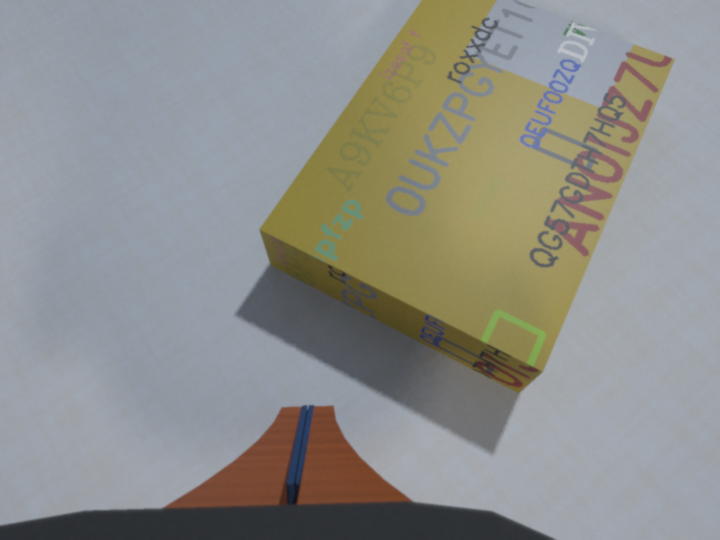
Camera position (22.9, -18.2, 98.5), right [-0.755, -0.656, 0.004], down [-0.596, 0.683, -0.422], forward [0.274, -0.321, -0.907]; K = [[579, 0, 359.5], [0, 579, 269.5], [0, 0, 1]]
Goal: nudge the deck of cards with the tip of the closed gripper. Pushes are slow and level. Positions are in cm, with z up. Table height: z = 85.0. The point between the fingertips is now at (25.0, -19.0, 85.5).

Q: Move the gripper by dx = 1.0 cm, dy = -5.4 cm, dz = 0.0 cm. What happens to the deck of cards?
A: It slides along with almost no turn.

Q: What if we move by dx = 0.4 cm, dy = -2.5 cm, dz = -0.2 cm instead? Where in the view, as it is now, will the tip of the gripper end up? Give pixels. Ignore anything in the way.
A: (369, 344)

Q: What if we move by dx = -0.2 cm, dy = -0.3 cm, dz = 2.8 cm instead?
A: (317, 411)
